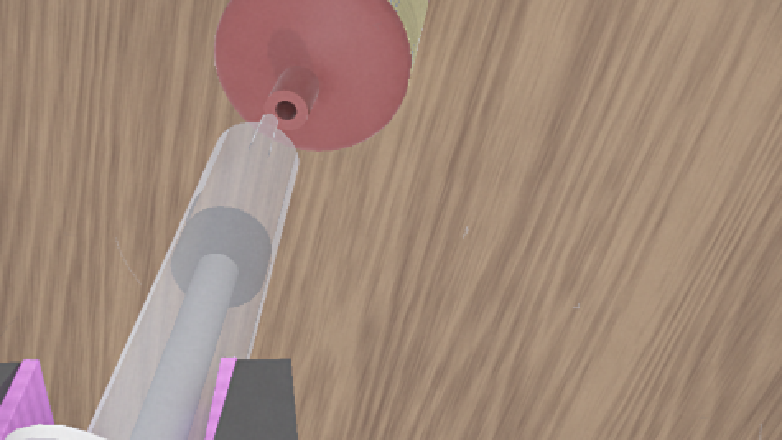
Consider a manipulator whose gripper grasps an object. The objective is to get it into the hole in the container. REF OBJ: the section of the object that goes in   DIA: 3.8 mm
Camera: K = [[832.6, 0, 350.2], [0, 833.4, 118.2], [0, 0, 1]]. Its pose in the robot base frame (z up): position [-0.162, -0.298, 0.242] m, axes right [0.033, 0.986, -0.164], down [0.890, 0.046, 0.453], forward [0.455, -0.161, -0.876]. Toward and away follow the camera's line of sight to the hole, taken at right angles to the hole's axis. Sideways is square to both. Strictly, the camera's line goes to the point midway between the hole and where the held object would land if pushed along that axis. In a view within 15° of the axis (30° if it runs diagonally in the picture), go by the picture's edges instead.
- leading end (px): [269, 120]
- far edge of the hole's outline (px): [281, 118]
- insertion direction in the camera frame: [0.16, -0.45, 0.88]

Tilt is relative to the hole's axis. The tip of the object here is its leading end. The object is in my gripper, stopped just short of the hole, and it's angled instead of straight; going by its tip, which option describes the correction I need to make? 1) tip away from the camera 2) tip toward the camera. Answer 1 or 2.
2
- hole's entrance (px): [286, 110]

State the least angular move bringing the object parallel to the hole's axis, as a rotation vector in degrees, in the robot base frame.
[5, 0, 0]

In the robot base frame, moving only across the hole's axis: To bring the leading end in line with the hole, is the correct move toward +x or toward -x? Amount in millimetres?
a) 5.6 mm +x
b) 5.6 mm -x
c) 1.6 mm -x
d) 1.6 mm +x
a
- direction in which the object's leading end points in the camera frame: [0.07, -0.45, 0.89]
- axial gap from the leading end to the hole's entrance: 15.4 mm

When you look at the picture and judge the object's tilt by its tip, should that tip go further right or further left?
The tip should go further right.

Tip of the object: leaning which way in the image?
Left
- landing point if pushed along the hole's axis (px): [289, 85]

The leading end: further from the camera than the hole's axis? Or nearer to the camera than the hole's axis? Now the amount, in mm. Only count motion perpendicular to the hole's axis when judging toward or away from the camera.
nearer, 5.4 mm

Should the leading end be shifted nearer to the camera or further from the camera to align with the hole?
further

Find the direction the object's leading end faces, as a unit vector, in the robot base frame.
[0.00, -0.09, -1.00]
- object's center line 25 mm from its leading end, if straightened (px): [229, 194]

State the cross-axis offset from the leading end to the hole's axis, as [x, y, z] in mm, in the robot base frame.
[5.6, -1.0, 0.0]
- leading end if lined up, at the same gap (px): [266, 147]
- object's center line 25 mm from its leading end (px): [244, 194]
